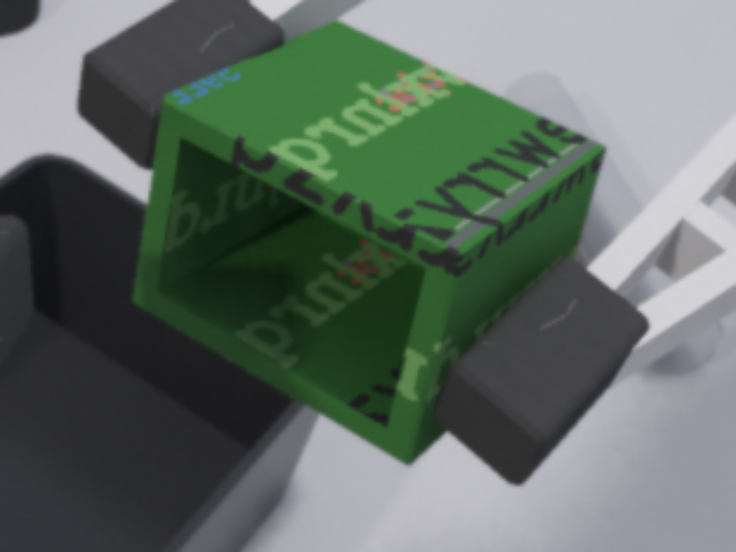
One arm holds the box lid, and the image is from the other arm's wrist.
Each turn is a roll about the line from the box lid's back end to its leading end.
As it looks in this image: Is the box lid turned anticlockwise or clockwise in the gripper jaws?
Anticlockwise

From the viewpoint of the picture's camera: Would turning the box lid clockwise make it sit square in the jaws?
Yes

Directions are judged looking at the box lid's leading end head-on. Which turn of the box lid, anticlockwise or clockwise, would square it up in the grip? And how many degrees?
Clockwise, 14°
